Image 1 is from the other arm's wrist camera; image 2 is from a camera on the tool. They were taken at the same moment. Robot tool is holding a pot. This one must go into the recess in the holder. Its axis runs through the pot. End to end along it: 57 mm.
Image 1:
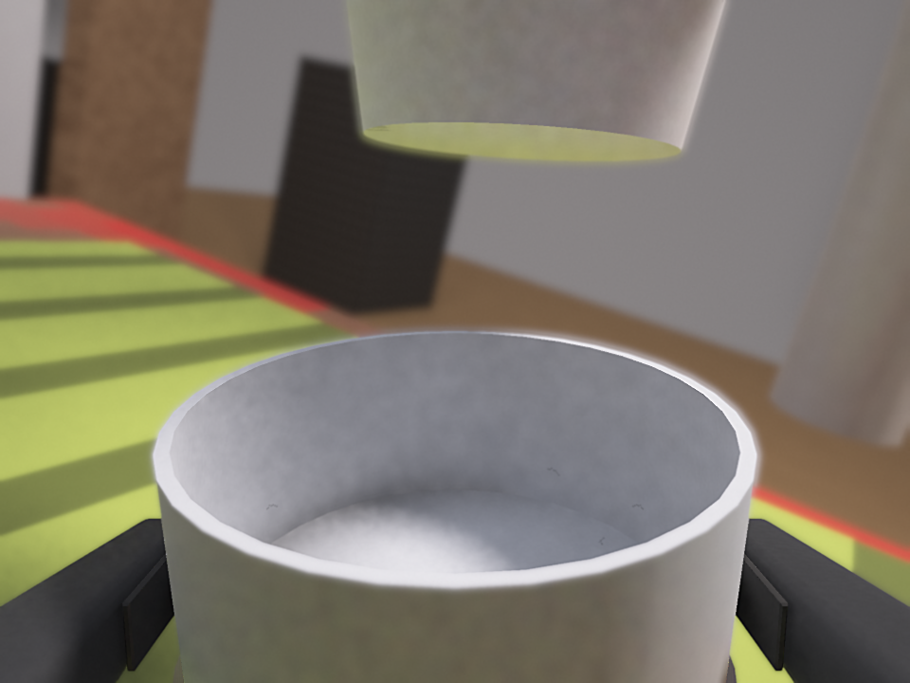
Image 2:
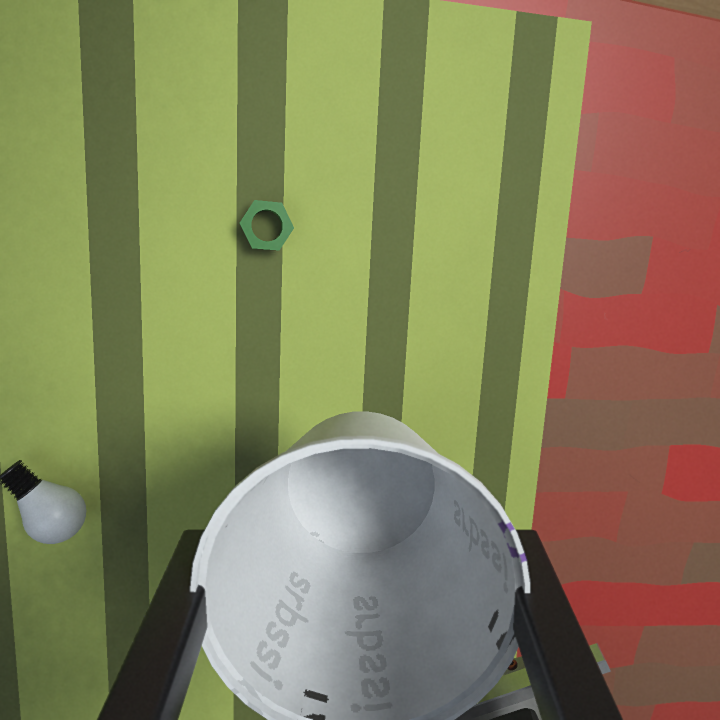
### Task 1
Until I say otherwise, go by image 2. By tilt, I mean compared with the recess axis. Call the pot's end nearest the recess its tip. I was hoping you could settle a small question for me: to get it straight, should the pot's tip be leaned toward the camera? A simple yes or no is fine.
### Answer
Yes
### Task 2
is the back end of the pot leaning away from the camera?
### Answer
no
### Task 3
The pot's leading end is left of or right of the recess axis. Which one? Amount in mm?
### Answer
left, 9 mm
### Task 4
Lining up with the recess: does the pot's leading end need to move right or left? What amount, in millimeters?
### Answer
right, 9 mm
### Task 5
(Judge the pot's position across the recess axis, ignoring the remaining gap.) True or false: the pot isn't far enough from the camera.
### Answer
True
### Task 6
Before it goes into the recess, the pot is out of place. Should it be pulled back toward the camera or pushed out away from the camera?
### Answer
Pushed out
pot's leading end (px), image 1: [519, 145]
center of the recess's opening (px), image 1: [455, 411]
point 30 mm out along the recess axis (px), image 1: [455, 81]
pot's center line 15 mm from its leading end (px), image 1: [527, 38]
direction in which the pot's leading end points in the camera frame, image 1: [-0.07, 0.98, 0.16]
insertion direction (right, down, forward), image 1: [0.00, 0.95, 0.30]
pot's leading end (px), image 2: [361, 484]
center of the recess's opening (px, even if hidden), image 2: [392, 556]
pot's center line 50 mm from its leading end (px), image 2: [360, 580]
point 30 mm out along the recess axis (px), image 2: [397, 620]
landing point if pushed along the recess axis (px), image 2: [361, 447]
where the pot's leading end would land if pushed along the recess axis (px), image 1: [515, 295]
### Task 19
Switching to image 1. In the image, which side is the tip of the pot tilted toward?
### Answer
Left
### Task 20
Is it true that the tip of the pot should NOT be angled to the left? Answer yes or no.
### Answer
yes
